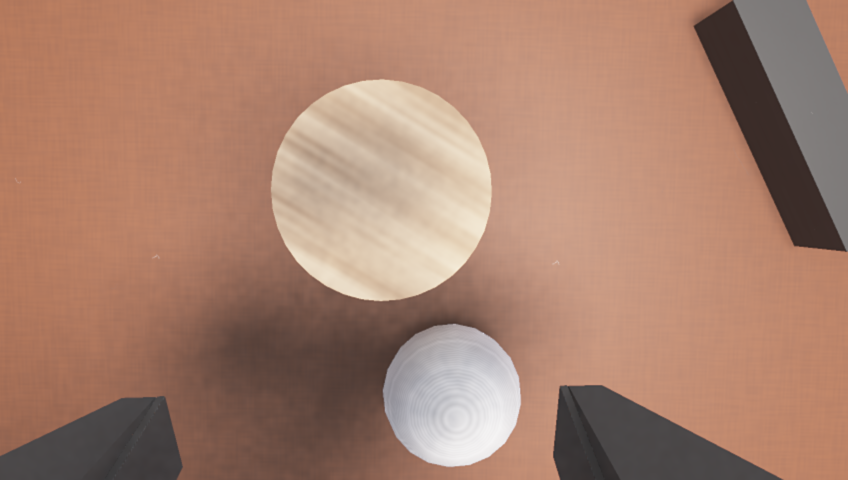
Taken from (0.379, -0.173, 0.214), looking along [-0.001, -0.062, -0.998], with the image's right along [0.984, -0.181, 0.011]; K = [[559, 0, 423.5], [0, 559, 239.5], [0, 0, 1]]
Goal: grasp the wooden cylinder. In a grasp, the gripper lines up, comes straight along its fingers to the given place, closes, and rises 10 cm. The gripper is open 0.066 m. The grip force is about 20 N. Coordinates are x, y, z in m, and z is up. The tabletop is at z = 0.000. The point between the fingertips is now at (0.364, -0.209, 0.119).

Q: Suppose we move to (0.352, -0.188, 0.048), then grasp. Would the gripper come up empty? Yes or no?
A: Yes
